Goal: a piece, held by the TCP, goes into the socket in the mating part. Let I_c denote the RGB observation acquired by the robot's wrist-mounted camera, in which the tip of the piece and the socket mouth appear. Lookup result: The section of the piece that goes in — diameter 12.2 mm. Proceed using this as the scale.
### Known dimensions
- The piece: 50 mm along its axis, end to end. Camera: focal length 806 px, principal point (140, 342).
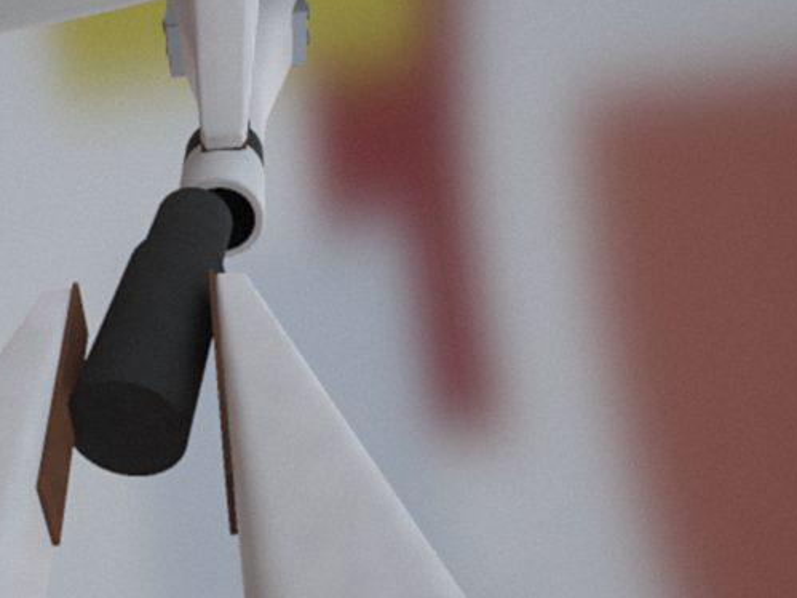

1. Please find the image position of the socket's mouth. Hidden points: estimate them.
(219, 220)

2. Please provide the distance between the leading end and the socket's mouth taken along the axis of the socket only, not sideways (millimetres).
12.6

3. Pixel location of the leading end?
(194, 220)

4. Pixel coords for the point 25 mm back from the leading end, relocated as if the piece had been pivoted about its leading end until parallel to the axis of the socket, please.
(183, 306)

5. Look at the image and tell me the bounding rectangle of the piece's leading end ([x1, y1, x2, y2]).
[158, 187, 230, 251]

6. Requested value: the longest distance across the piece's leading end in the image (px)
72

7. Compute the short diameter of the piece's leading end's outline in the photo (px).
64

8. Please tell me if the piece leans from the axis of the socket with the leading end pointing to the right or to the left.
Right

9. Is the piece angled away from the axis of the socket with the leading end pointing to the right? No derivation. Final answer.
Yes

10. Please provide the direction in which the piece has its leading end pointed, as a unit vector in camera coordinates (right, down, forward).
[0.21, -0.59, 0.78]

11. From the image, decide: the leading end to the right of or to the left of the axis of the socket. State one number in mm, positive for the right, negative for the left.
-4.2

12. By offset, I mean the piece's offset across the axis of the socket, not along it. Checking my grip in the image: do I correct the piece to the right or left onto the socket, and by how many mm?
Right, 4.2 mm

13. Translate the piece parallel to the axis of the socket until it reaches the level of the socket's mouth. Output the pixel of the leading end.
(198, 186)

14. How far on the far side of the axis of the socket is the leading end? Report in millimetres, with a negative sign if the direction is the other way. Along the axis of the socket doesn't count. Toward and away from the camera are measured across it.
-6.2
